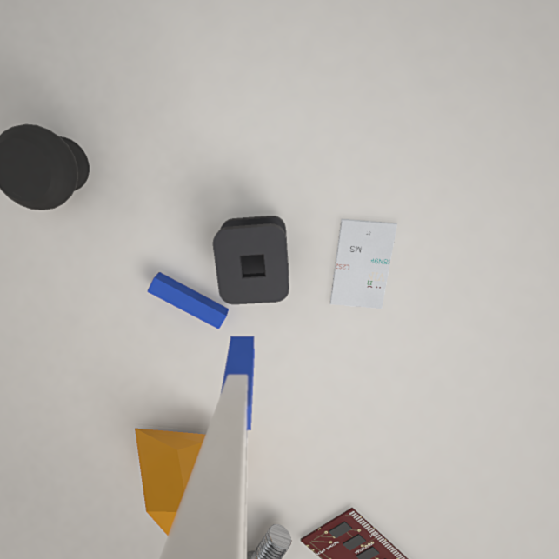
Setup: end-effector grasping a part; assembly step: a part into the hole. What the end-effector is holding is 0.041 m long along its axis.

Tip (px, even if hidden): [242, 346]
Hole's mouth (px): [252, 266]
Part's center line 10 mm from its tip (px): [241, 360]
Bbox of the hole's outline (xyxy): [240, 254, 265, 277]
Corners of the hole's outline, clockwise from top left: [240, 256], [263, 254], [265, 276], [242, 277]
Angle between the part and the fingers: 0°
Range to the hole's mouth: 17.8 cm
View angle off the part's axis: 29°
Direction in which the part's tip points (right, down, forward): [0.00, -0.33, 0.95]
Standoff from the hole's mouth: 35 mm
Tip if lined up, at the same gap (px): [245, 296]
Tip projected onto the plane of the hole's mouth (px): [250, 308]

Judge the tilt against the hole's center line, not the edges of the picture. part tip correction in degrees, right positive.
3

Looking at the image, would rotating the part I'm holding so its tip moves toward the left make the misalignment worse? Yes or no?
Yes

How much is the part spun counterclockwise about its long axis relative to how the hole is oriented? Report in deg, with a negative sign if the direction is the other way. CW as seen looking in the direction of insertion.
-5

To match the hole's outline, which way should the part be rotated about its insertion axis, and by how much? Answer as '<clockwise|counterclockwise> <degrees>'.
counterclockwise 5

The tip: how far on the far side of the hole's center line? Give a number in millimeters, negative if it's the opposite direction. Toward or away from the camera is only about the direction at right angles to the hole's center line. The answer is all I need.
+20

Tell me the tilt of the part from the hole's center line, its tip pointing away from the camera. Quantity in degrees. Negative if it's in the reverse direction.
+1
